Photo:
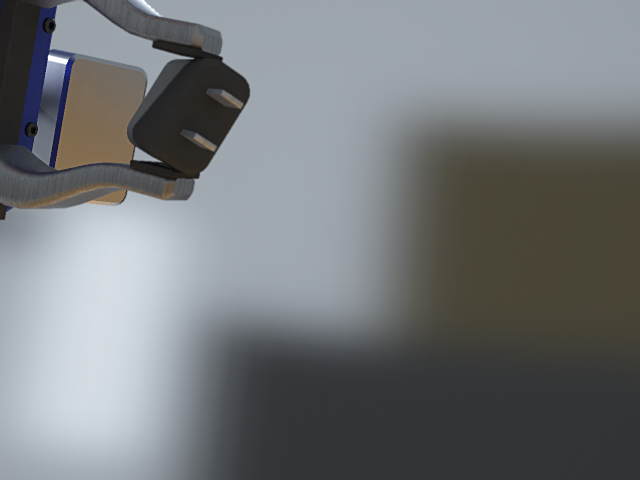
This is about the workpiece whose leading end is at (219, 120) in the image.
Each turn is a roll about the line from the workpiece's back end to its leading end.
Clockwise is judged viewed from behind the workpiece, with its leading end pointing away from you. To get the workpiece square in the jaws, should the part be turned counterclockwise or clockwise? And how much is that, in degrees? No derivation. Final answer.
Clockwise, 21°

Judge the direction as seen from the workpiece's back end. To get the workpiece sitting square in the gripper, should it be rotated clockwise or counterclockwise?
Clockwise

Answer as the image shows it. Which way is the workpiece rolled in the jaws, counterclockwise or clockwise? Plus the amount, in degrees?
Clockwise, 21°

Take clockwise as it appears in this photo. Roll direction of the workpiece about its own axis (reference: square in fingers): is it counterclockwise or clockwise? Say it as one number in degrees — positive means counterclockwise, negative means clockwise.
-21
